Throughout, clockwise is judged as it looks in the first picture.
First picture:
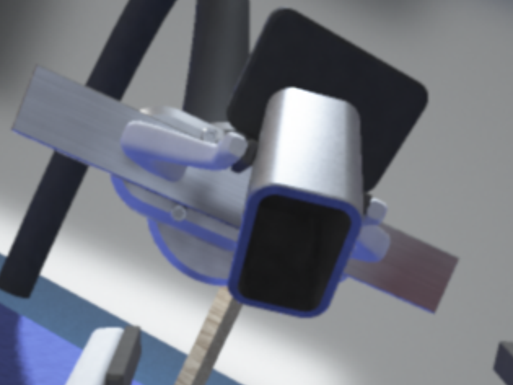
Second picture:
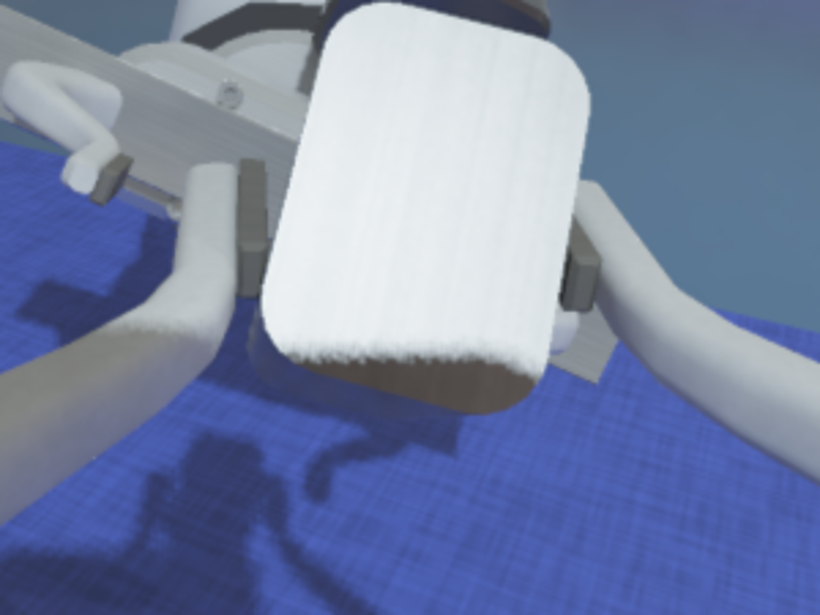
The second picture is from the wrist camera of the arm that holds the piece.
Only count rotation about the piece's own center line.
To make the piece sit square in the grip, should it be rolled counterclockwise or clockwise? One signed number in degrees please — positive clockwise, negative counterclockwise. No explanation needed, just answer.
12
